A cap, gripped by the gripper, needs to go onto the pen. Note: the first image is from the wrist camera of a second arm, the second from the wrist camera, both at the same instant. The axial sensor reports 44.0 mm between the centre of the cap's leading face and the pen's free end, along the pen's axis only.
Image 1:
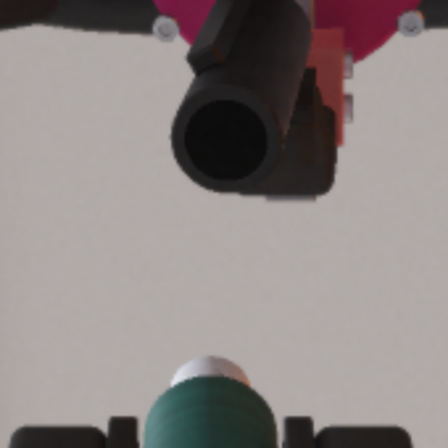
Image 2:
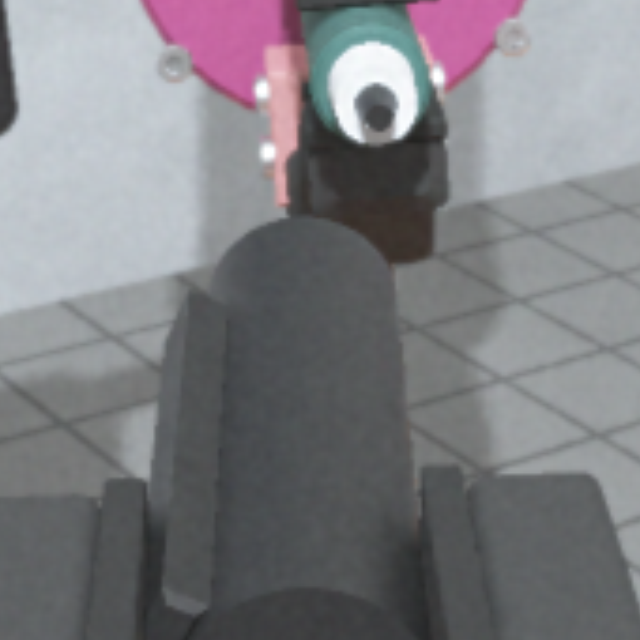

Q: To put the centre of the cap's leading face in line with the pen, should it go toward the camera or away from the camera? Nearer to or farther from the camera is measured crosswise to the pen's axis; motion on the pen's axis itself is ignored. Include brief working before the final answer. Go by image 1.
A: Image 1: leading end at (226, 140), pen at (210, 369)
Image 2: leading end at (302, 303), pen at (379, 118)
Let g be the gap along the axis, d the offset away from image 1's camera, and s the offset to the right in image 1
s ≈ 1.8 mm
In image 1 it looks 24.9 mm out along the axis: 0.41 g - 0.91 d + 0.01 s = 24.9
In image 2 it looks -7.8 mm across the axis (right is positive): 0.98 d - 0.19 s = -7.8
Solving: g = 43.8 mm, d = -7.6 mm
=> Away
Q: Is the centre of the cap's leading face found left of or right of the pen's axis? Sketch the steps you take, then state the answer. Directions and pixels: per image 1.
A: Leading end at (226, 140), pen at (210, 369)
Gap along the axis ≈ 44.0 mm
Pushed straight on, it lands at (230, 287)
Its miss has a component of 20.8 px right
Scale that way ≈ 11.66 px/mm
Offset = 20.8 / 11.66 = 1.8 mm
=> Right
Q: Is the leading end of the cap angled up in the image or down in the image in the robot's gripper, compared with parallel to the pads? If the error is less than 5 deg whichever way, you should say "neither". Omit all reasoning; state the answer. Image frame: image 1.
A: neither
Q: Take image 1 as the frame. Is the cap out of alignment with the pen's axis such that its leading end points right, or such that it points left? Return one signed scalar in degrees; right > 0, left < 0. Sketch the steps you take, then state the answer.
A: Leading end at (226, 140)
30 mm back along its center line: (254, 67)
If it were straight, that would be at (224, 73)
The difference has a component of 30.2 px right
At about 7.95 px/mm, that's 30.2 / 7.95 = 3.8 mm
Its rear end leans asin(3.8 / 30) = 7° that way, so its leading end points left
=> -7
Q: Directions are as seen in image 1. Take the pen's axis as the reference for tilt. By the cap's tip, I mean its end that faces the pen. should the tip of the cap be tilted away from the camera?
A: no
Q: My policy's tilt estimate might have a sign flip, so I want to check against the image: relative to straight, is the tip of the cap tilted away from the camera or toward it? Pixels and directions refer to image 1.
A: The tip is tilted away from the camera.
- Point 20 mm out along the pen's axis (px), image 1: (210, 285)
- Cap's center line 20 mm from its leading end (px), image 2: (303, 449)
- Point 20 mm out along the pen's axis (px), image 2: (394, 177)
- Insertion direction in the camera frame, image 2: [-0.04, -0.37, 0.93]
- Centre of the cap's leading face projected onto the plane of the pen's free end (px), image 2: (289, 144)
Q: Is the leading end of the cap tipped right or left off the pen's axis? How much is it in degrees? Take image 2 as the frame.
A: 1 deg right
